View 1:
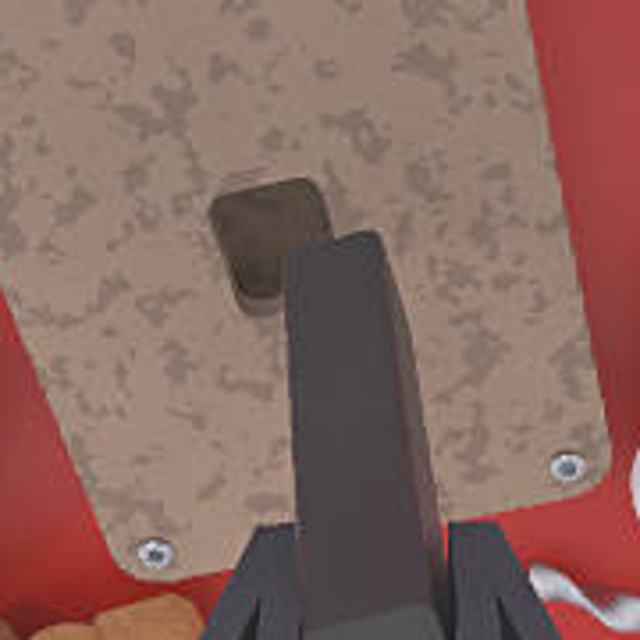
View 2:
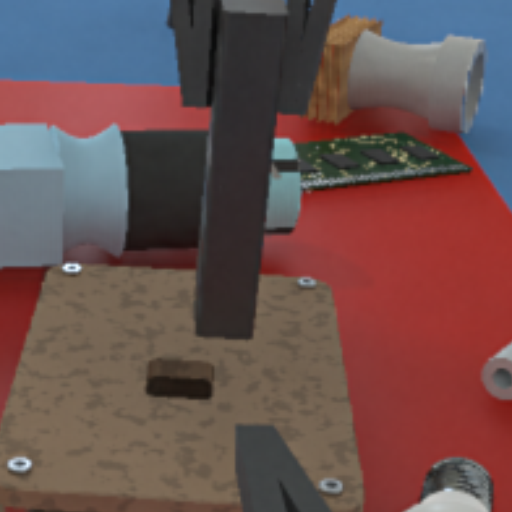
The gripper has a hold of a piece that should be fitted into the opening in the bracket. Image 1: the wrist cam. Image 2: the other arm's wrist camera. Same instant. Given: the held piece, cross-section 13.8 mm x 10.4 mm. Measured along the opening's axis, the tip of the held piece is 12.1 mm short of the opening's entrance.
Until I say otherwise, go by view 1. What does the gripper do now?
Turn the piece 2.5 degrees clockwise, as seen from its back end. Shift the piece 7.0 mm left and 1.1 mm to the far side. Then guide it straight in.

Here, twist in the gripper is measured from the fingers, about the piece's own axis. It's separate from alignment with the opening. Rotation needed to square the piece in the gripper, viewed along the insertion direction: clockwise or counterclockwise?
Clockwise
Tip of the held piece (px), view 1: [347, 297]
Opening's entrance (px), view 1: [278, 249]
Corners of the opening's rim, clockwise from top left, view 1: [203, 199], [316, 173], [351, 297], [243, 322]
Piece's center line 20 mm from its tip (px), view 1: [359, 408]
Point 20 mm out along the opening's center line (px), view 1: [279, 351]
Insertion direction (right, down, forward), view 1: [-0.05, -0.58, 0.81]
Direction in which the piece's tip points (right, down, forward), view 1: [-0.07, -0.57, 0.82]
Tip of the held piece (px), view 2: [222, 322]
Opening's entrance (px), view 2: [180, 378]
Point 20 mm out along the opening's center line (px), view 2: [186, 278]
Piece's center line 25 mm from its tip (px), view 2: [235, 190]
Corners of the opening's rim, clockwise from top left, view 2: [148, 357], [214, 361], [213, 400], [144, 396]
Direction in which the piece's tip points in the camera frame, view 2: [-0.05, 0.90, 0.44]
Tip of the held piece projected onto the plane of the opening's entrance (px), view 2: [218, 382]
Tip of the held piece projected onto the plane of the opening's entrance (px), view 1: [343, 238]
